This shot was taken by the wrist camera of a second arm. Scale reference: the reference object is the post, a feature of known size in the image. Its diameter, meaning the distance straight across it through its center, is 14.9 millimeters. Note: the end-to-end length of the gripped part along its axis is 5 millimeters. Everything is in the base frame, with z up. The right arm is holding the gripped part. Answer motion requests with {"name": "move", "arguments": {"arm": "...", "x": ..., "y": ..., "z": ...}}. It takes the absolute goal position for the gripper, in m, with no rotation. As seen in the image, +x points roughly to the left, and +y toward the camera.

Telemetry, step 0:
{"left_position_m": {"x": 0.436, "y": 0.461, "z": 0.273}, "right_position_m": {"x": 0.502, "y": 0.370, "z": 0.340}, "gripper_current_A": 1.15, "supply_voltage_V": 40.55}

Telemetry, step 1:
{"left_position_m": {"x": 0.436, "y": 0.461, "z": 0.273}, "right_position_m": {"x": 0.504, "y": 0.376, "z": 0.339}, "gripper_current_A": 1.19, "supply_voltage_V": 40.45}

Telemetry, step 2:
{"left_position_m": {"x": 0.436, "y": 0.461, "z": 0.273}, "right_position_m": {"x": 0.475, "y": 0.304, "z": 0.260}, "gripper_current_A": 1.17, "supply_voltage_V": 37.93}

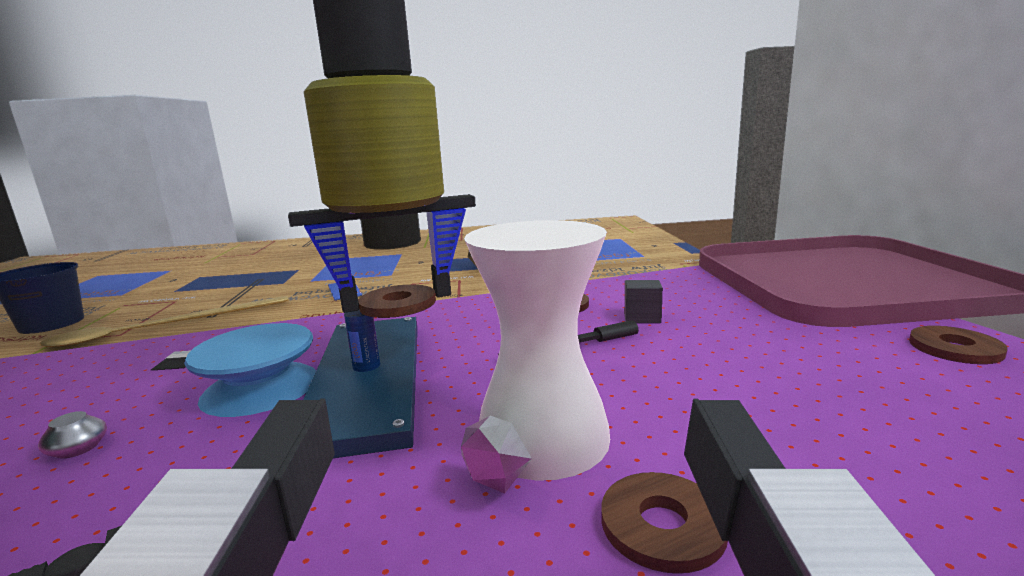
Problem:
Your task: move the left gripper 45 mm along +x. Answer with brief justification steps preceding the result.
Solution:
Now at {"x": 0.436, "y": 0.461, "z": 0.273}
Move by {"x": 0.045, "y": 0.000, "z": 0.000}
x: 0.436 + 0.045 = 0.481
y: 0.461 + 0.000 = 0.461
z: 0.273 + 0.000 = 0.273
Answer: {"name": "move", "arguments": {"arm": "left", "x": 0.481, "y": 0.461, "z": 0.273}}
